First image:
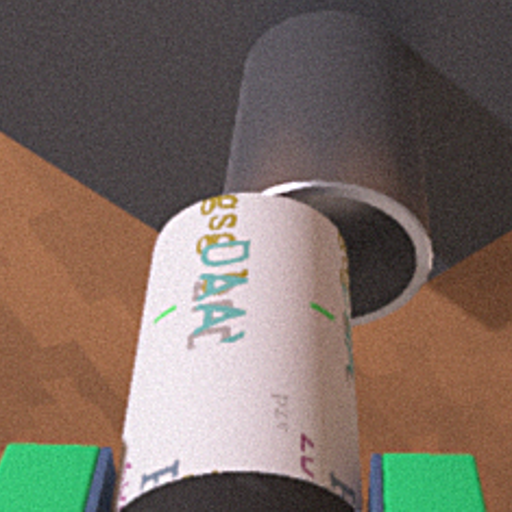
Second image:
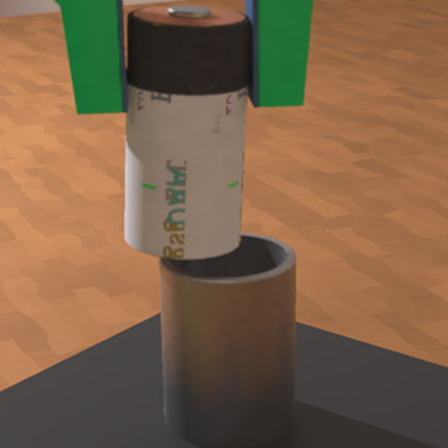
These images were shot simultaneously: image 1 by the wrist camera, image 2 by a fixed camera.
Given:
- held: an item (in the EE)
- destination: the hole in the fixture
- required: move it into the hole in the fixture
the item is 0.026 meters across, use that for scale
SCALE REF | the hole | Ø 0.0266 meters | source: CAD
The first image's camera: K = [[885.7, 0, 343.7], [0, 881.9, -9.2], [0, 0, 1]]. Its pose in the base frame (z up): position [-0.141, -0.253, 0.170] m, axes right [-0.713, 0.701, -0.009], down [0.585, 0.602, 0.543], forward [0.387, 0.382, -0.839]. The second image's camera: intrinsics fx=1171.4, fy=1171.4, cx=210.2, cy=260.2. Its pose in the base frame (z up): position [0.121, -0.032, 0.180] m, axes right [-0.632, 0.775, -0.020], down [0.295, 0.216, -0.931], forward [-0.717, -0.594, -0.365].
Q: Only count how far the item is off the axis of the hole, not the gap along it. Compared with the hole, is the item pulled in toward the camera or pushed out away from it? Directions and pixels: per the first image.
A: Pulled in
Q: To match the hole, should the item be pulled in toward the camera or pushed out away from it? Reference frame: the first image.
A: Pushed out
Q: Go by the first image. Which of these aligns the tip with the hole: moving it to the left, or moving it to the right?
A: right
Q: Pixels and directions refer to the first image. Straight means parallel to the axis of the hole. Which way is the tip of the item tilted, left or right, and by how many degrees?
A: Left, 3 degrees
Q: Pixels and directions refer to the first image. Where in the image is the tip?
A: (251, 259)
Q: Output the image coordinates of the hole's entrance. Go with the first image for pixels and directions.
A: (322, 261)
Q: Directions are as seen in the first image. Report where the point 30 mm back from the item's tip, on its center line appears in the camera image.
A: (240, 481)
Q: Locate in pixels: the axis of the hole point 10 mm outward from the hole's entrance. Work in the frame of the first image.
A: (320, 322)
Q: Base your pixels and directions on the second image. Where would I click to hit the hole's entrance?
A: (227, 255)
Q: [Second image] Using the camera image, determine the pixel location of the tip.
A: (182, 239)
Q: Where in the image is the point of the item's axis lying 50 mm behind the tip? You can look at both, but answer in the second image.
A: (189, 15)
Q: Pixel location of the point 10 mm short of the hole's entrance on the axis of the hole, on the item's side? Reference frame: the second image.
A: (226, 212)
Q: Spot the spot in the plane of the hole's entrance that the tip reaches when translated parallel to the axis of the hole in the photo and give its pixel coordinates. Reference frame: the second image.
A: (183, 251)
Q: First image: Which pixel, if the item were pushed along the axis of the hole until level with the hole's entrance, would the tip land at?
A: (253, 242)
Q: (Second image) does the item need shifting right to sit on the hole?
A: yes
